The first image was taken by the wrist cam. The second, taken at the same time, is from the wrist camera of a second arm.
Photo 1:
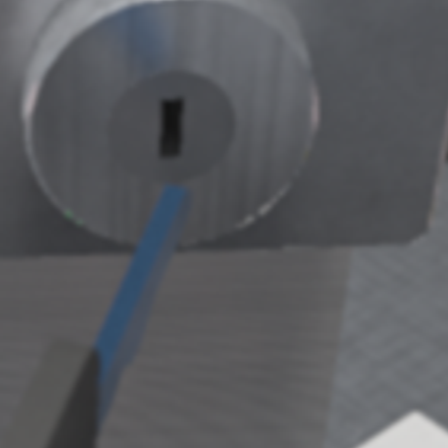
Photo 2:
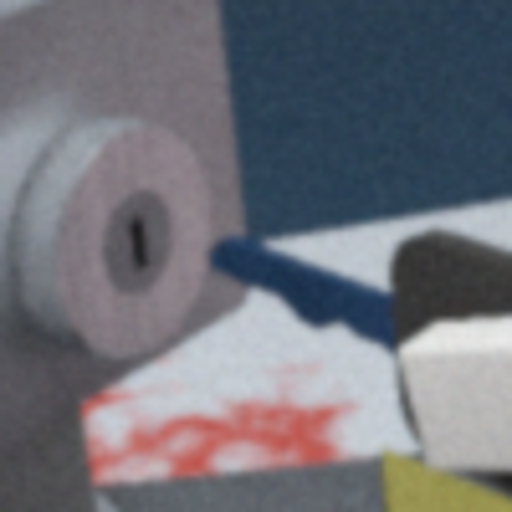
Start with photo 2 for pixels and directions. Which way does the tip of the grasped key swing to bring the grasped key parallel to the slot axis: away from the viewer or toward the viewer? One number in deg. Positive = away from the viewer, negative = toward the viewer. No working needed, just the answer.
-17

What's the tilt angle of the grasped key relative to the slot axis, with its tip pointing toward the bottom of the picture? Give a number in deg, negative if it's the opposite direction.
-7

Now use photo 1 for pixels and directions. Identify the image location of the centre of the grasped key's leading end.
[181, 197]

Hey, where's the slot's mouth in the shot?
[171, 128]

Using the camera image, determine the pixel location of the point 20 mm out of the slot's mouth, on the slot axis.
[190, 257]

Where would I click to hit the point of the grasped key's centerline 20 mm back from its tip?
[123, 331]

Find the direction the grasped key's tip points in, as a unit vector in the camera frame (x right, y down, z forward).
[0.31, -0.67, 0.68]

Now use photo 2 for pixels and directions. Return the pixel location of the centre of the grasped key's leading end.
[216, 256]

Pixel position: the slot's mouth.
[138, 242]

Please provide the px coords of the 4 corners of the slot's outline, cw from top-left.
[128, 219], [140, 213], [147, 265], [135, 272]

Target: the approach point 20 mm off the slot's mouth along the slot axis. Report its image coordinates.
[281, 268]

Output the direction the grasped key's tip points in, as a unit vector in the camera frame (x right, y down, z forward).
[-0.52, -0.11, 0.84]

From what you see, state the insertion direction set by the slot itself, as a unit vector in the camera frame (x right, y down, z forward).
[-0.77, -0.05, 0.64]

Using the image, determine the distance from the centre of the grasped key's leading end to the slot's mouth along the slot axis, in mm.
11.2

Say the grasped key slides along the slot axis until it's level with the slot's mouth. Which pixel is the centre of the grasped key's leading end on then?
[138, 243]

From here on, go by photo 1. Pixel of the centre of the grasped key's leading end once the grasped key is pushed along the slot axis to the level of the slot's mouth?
[171, 128]

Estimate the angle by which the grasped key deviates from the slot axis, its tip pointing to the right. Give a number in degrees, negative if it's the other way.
18

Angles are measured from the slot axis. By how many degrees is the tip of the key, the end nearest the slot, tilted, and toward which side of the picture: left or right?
18° to the right

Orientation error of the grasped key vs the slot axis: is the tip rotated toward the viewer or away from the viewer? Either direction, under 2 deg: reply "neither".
away

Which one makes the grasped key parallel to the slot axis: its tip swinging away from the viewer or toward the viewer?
toward
